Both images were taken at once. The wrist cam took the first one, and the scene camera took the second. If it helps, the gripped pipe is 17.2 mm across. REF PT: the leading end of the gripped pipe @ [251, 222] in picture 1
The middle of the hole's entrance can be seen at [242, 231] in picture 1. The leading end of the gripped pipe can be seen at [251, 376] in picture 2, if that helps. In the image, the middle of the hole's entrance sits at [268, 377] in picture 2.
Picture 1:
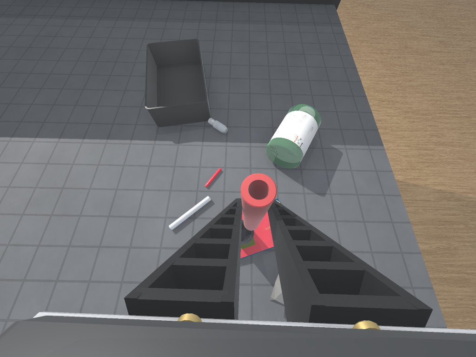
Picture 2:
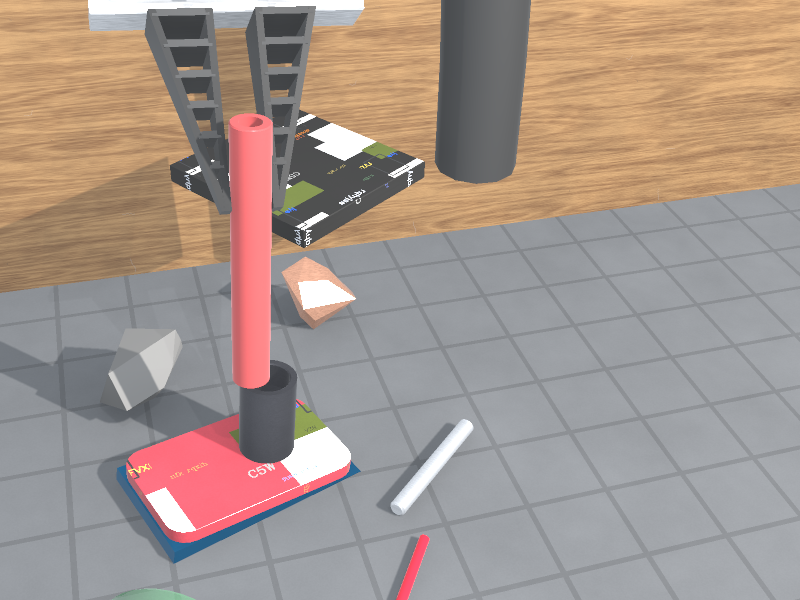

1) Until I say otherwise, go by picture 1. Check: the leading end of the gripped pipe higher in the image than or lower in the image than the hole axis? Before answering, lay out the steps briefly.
Tip at [251, 222], hole at [242, 231]
Gap along the axis ≈ 8.8 mm
Pushed straight in, it lands at [251, 223]
Its miss has a component of 7.9 px toward the top of the picture
Scale that way ≈ 0.88 px/mm
Offset = 7.9 / 0.88 = 9.0 mm
=> higher

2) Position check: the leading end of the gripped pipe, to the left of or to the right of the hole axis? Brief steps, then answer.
Tip at [251, 222], hole at [242, 231]
Gap along the axis ≈ 8.8 mm
Pushed straight in, it lands at [251, 223]
Its miss has a component of 8.8 px to the right
Scale that way ≈ 0.85 px/mm
Offset = 8.8 / 0.85 = 10.4 mm
=> right

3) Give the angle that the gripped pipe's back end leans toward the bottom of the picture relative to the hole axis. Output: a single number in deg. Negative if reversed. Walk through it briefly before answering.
Tip at [251, 222]
50 mm back along its center line: [252, 215]
If it were straight, that would be at [252, 215]
The difference has a component of 0.4 px toward the bottom of the picture
At about 1.15 px/mm, that's 0.4 / 1.15 = 0.3 mm
Its back end leans asin(0.3 / 50) = 0° that way
=> 0

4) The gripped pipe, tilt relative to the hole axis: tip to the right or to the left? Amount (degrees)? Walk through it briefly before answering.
Tip at [251, 222]
50 mm back along its center line: [252, 215]
If it were straight, that would be at [252, 215]
The difference has a component of 0.8 px to the right
At about 1.15 px/mm, that's 0.8 / 1.15 = 0.7 mm
Its back end leans asin(0.7 / 50) = 1° that way, so its tip points to the left
=> left, 1°
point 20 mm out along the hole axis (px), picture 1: [241, 230]
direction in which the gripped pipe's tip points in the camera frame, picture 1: [0.04, 0.36, 0.93]
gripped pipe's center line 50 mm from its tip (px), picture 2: [250, 285]
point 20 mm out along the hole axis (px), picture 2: [269, 343]
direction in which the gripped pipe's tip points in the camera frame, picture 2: [-0.08, 0.83, 0.55]
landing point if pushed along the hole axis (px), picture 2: [250, 391]

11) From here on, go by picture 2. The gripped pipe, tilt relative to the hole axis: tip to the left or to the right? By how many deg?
right, 1°
